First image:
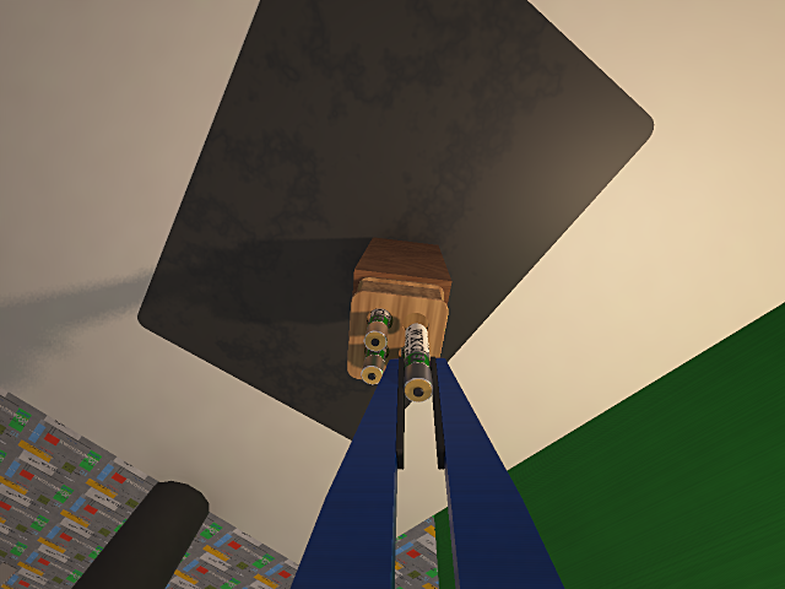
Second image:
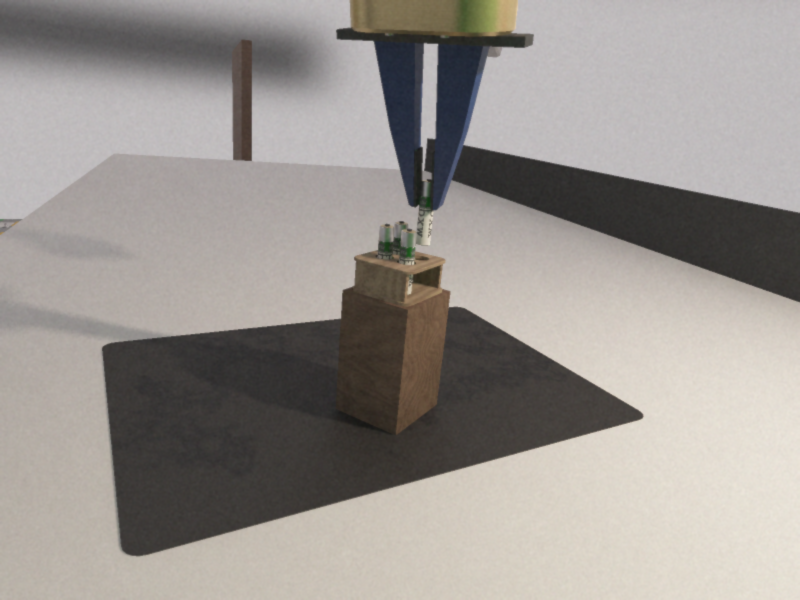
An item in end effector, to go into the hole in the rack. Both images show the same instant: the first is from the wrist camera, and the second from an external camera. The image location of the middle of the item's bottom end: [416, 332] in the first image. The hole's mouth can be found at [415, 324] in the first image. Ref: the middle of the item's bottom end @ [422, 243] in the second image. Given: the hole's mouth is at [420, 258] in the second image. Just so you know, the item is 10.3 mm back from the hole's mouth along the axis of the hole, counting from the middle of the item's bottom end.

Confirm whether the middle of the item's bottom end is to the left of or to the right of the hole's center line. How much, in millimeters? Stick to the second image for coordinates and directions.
0.5 mm right
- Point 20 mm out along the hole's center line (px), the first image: [416, 344]
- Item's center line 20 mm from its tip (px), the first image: [417, 354]
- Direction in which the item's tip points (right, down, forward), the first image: [0.05, -0.37, 0.93]
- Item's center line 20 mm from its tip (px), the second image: [425, 215]
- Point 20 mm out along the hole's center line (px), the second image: [423, 230]
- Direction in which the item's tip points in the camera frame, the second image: [-0.09, 0.94, 0.32]
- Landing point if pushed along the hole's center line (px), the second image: [421, 257]
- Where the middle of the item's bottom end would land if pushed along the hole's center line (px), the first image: [416, 323]

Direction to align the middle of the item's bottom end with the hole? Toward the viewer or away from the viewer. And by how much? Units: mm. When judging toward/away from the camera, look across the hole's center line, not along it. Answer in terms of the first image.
0.7 mm away
